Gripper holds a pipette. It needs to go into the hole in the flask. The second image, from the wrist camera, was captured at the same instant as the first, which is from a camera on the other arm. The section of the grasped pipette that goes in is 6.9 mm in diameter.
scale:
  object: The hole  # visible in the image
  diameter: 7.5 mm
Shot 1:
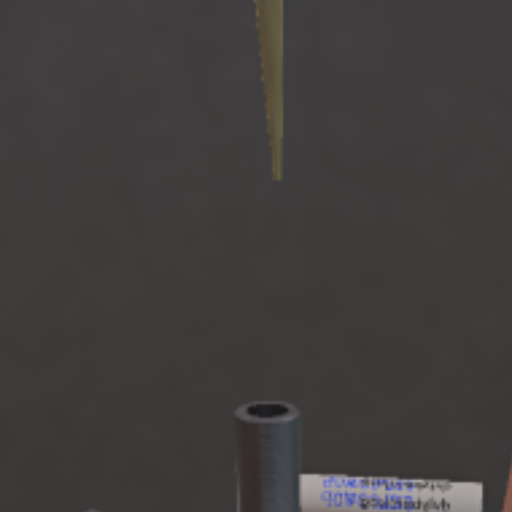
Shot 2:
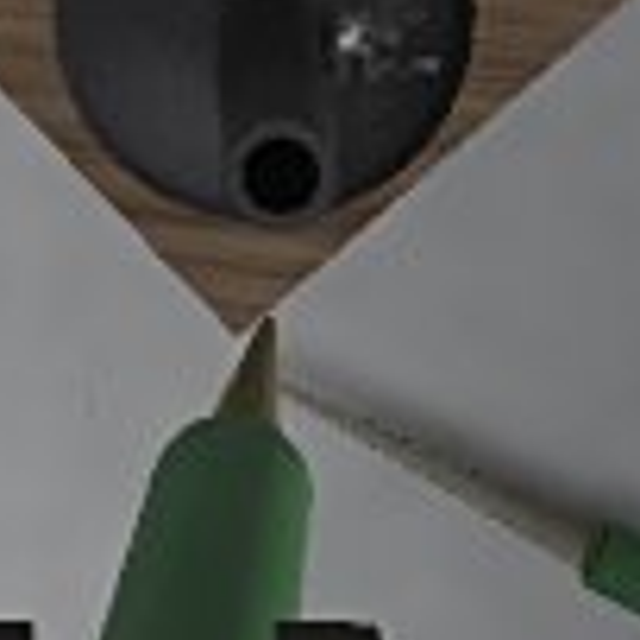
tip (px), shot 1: [277, 179]
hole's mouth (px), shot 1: [267, 410]
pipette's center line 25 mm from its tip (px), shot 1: [270, 25]
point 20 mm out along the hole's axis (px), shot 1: [265, 298]
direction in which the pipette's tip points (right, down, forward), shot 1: [0.07, 0.90, 0.42]
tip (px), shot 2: [267, 324]
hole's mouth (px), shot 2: [280, 175]
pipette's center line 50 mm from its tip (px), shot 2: [235, 473]
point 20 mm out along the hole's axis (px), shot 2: [287, 238]
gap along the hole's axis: 40.4 mm
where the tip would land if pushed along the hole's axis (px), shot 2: [257, 187]
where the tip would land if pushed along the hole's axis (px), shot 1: [281, 411]
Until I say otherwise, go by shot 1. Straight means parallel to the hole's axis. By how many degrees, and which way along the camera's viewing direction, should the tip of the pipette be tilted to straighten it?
8° toward the camera
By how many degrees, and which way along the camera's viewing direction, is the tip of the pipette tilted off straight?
8° away from the camera
